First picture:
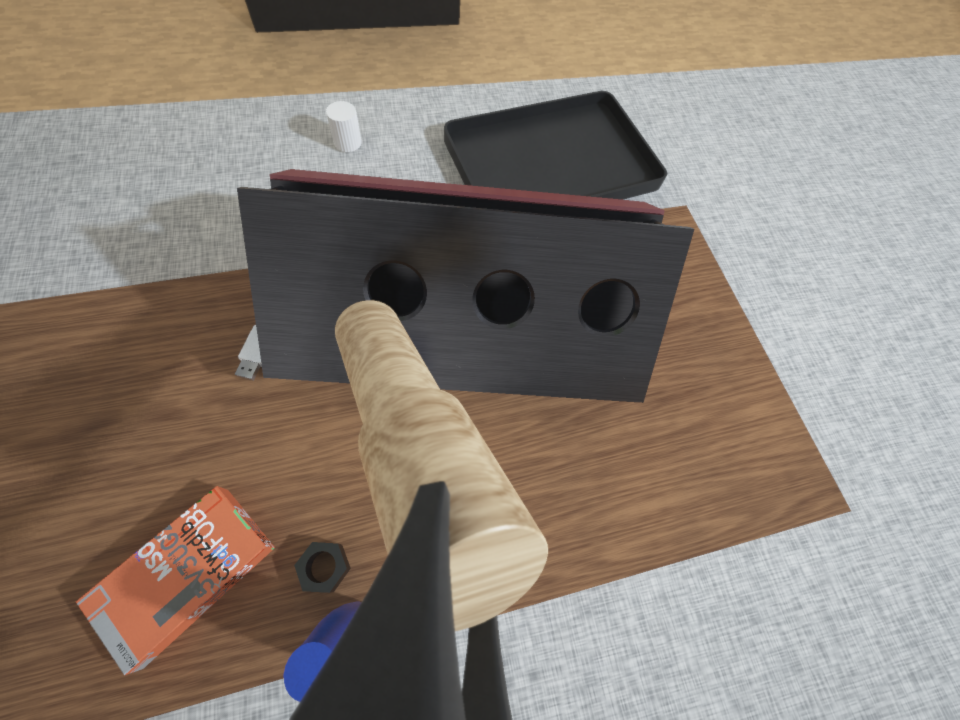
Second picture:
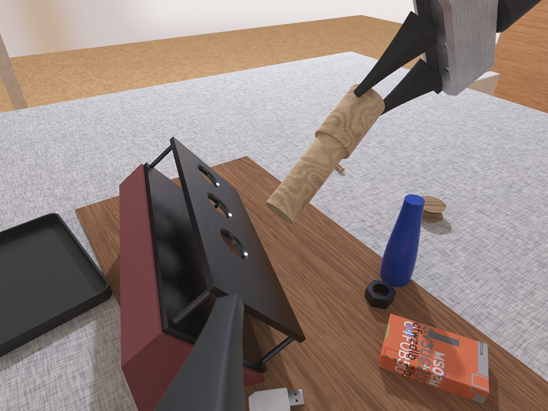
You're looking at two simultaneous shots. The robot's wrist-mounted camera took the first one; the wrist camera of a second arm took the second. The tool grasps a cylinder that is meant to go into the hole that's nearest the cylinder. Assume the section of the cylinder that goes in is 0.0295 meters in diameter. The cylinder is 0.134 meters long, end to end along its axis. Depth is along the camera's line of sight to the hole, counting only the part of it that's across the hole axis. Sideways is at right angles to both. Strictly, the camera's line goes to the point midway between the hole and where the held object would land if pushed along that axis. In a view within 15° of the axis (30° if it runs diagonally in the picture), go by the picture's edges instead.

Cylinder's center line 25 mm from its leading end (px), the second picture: (296, 190)
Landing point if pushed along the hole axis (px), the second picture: (237, 249)
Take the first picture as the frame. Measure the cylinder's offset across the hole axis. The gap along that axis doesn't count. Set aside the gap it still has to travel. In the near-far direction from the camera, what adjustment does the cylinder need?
Move it nearer the camera.
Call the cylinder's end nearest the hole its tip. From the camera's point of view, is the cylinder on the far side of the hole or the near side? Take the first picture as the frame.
The far side
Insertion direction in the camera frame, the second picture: [-0.74, 0.65, 0.16]
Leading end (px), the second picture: (279, 213)
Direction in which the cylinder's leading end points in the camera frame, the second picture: [-0.60, 0.78, -0.18]
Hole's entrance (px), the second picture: (234, 244)
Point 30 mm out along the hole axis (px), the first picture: (386, 311)
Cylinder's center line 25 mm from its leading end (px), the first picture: (379, 356)
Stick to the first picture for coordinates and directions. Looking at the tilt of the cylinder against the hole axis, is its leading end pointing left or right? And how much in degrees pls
22° left
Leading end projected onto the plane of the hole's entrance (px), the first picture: (385, 295)
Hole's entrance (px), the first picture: (395, 291)
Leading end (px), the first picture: (368, 329)
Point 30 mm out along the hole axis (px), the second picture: (259, 221)
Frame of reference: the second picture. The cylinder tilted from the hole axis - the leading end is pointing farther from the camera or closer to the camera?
Closer
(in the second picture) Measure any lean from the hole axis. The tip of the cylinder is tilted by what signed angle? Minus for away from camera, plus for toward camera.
+20°
